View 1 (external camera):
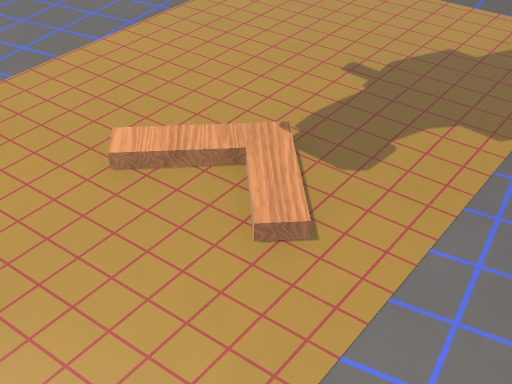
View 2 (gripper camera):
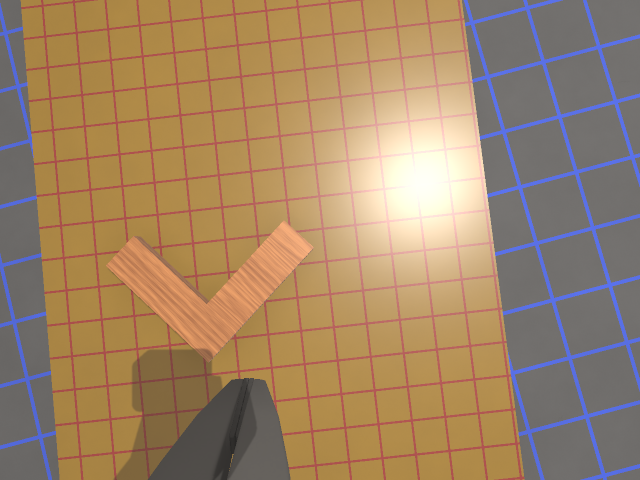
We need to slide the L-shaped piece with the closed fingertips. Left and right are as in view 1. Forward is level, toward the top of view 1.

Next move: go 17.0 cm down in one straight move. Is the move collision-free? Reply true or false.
true
